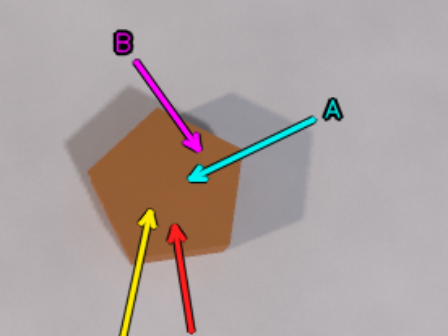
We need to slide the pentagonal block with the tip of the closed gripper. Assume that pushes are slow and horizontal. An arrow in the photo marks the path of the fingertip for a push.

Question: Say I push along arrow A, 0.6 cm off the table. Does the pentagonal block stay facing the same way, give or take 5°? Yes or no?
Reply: Yes
